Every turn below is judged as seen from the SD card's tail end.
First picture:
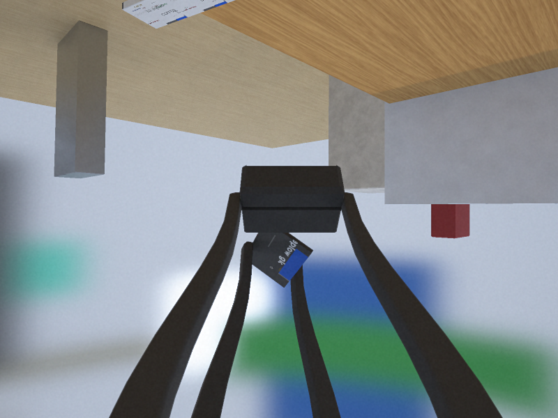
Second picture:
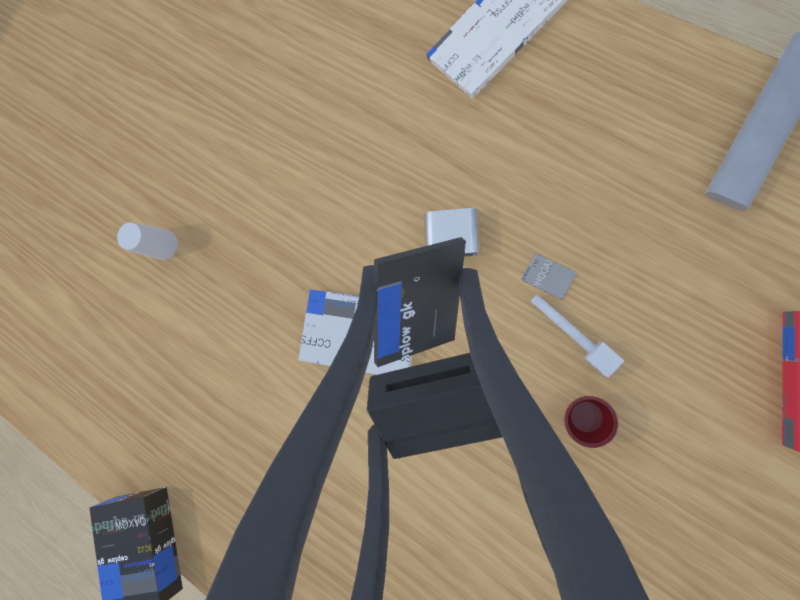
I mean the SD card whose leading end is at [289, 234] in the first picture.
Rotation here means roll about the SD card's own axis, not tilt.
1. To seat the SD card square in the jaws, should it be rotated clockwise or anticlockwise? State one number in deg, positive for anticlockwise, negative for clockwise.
-29.8

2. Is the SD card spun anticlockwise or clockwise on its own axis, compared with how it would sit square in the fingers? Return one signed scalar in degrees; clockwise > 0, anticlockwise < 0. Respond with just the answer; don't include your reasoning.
-29.8
